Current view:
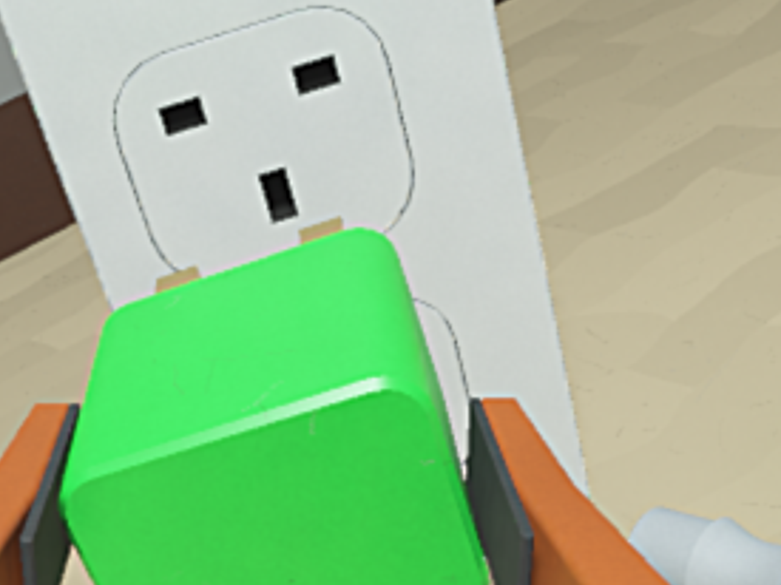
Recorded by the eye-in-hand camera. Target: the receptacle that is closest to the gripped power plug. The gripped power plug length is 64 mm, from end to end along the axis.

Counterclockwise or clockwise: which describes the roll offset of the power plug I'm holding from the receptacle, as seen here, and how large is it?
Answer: Counterclockwise, 3°.
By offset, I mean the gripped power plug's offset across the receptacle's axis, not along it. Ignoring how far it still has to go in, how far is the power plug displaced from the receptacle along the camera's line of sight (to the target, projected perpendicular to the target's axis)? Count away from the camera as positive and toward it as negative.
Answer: +16.0 mm
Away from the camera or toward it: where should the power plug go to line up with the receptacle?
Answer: Toward it
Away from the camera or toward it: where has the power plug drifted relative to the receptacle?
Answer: Away from it
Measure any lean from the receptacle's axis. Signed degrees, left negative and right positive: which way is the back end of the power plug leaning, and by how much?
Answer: -2°
